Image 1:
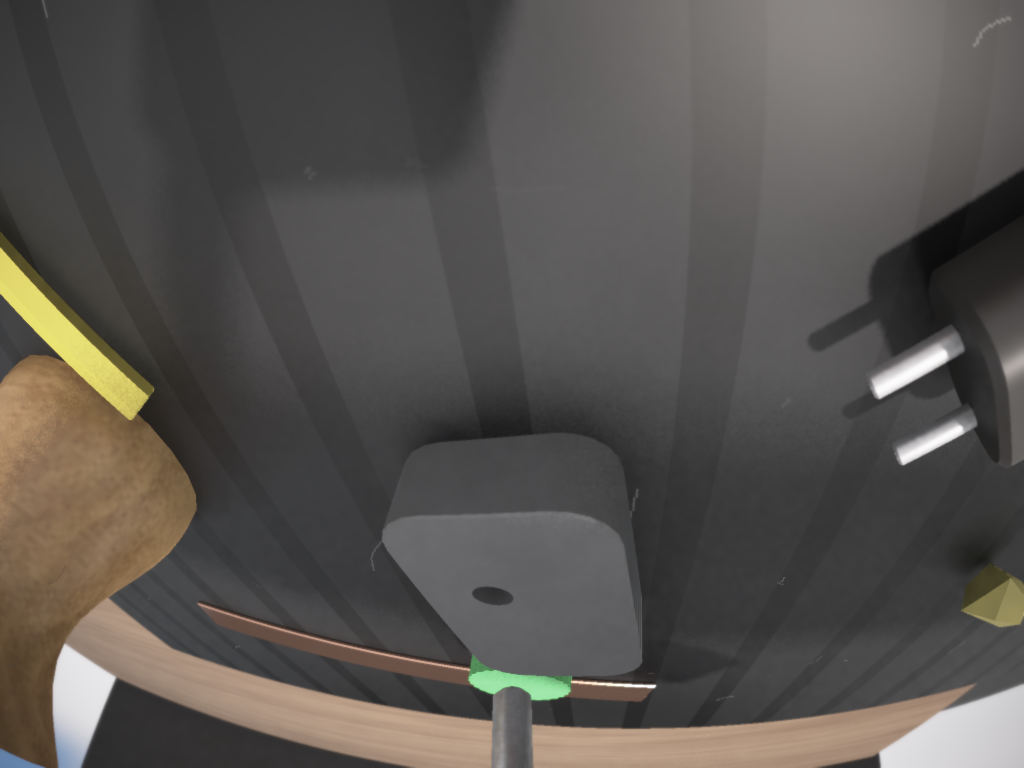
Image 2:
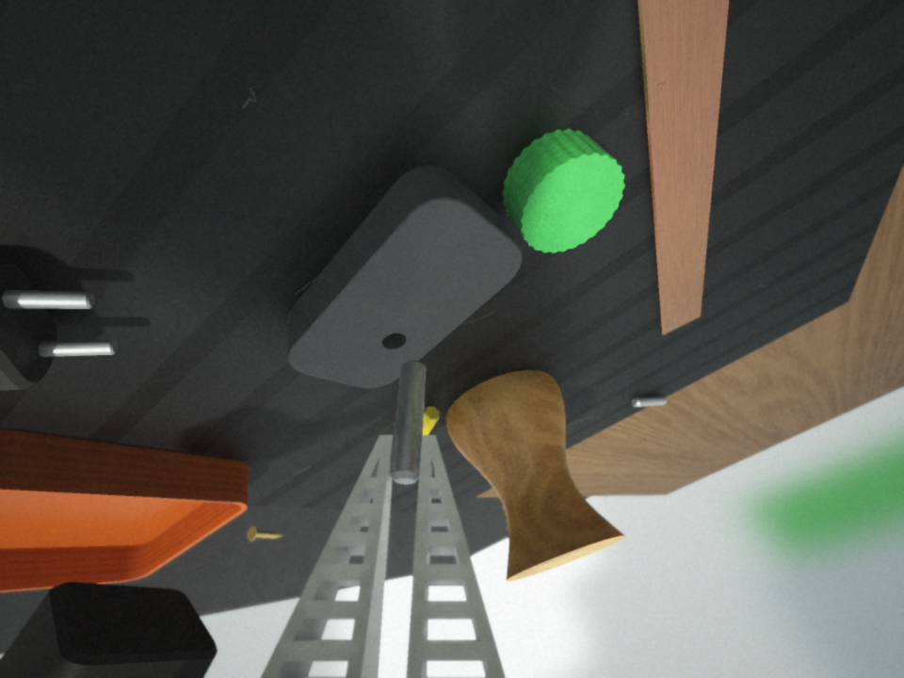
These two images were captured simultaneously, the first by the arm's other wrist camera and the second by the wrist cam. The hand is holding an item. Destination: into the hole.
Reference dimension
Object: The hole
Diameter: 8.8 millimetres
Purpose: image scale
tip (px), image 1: (512, 692)
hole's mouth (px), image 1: (492, 596)
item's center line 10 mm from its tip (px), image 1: (512, 733)
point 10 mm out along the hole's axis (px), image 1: (485, 639)
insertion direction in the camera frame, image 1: [0.13, -0.66, 0.74]
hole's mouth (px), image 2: (394, 341)
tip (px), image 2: (413, 364)
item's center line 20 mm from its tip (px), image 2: (409, 424)
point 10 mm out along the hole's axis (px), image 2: (399, 363)
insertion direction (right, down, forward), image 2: [-0.28, -0.74, 0.61]
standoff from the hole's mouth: 18 mm
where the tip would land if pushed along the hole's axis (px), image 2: (402, 321)
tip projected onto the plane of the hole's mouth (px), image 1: (522, 615)

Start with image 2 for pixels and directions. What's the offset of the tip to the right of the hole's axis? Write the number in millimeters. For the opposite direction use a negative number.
4

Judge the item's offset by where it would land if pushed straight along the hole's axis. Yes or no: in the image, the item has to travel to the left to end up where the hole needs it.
Yes

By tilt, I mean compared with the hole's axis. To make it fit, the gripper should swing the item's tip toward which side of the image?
Left

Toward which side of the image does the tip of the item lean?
Right

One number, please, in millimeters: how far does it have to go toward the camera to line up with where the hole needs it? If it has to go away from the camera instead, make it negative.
-9 mm

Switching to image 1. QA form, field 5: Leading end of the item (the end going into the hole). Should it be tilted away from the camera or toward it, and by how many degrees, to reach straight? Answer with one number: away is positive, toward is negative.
-15°

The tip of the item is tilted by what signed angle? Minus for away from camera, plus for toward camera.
-15°
